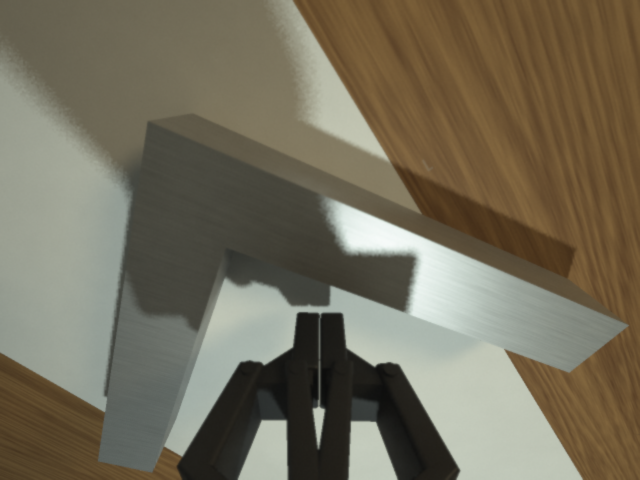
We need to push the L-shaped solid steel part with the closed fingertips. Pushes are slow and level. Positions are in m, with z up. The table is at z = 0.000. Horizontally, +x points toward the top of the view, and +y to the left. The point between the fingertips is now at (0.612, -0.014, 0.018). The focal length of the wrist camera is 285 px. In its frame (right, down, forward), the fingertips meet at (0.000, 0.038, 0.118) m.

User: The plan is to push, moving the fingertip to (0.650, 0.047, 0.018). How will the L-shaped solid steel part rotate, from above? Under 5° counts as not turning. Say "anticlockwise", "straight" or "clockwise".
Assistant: straight
